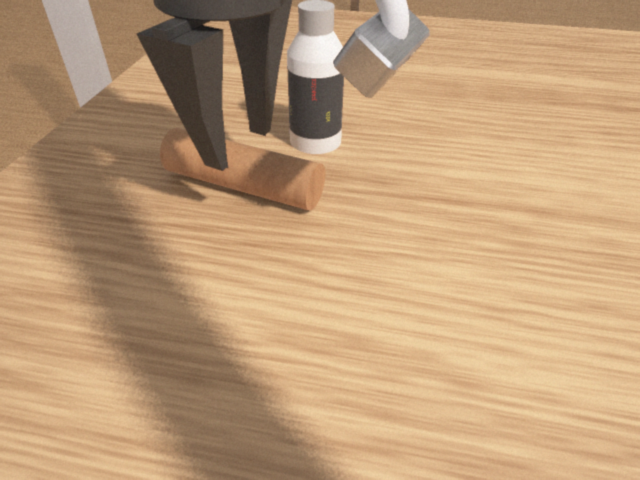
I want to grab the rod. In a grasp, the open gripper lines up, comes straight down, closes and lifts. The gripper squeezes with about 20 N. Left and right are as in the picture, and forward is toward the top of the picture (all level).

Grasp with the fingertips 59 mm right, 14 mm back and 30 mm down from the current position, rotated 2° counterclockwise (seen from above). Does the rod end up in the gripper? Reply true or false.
true
